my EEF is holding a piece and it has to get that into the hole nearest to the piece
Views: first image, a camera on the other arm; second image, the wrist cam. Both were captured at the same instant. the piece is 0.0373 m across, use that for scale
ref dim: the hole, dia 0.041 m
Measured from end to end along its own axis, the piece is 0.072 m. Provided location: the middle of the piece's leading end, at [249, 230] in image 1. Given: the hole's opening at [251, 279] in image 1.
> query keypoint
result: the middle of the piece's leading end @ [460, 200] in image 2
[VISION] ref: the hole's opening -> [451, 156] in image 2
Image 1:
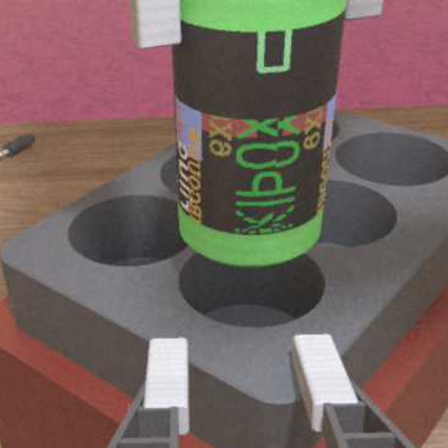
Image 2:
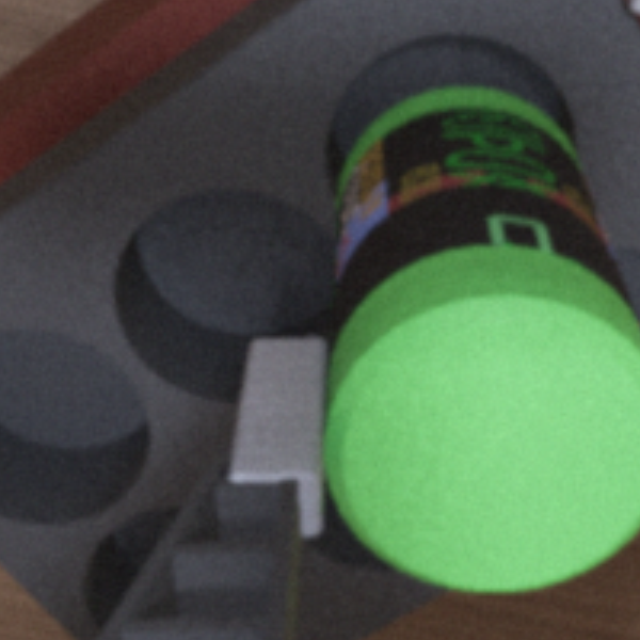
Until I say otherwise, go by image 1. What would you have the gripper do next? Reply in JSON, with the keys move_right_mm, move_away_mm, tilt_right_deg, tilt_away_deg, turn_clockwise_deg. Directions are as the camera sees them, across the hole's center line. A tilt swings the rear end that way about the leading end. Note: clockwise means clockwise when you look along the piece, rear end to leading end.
{"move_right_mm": 1.0, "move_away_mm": -0.8, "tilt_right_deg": 0, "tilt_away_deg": 0, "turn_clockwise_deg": 0}
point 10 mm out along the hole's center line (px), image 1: [252, 250]
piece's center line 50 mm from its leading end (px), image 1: [255, 40]
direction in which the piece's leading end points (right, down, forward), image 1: [0.04, 0.78, 0.63]
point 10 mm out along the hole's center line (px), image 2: [454, 178]
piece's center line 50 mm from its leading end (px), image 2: [484, 359]
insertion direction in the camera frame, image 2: [0.01, -0.42, 0.91]
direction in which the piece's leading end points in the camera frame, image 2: [0.01, -0.42, 0.91]
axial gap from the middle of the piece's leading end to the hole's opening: 15.8 mm
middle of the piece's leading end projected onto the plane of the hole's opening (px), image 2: [455, 162]
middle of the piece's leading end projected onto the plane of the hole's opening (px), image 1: [247, 277]

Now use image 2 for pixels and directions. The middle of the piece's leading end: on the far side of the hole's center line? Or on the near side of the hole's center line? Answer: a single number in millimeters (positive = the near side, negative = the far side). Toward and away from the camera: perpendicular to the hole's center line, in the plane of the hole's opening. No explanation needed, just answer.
-1.2
